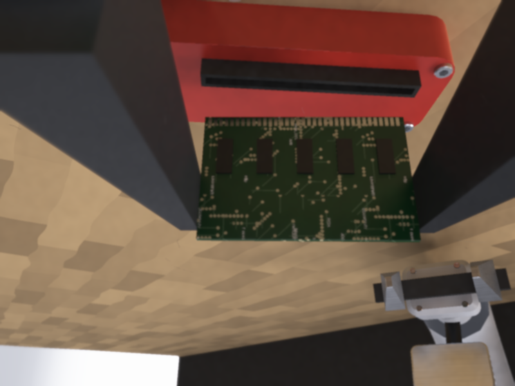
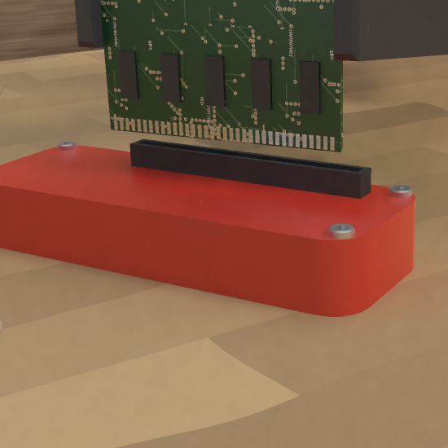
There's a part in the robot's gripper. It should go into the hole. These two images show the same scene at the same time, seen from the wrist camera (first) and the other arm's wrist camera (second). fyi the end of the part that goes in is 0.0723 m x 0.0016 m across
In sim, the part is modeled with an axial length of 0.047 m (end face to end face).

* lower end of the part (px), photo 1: [303, 117]
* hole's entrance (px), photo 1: [310, 86]
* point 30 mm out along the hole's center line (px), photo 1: [313, 160]
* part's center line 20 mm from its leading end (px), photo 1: [305, 166]
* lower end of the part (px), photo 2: [220, 139]
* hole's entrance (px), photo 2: [243, 155]
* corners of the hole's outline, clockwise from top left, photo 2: [136, 143], [144, 140], [363, 168], [357, 171]
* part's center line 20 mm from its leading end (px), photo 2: [217, 68]
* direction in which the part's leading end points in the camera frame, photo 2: [0.03, 0.94, 0.35]
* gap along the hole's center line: 6.6 mm
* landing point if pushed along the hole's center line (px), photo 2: [221, 162]
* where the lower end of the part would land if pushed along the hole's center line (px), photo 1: [303, 102]
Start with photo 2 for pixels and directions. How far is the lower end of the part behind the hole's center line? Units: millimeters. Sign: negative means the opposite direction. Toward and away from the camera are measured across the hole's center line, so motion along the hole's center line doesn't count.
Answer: -7.7
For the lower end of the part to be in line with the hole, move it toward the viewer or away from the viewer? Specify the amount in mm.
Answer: 7.7 mm away
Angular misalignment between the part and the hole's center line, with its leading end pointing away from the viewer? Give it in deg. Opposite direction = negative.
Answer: 1
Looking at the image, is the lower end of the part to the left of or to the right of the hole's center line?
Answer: left
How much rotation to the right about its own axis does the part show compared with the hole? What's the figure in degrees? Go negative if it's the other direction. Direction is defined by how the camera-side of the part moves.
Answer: 5
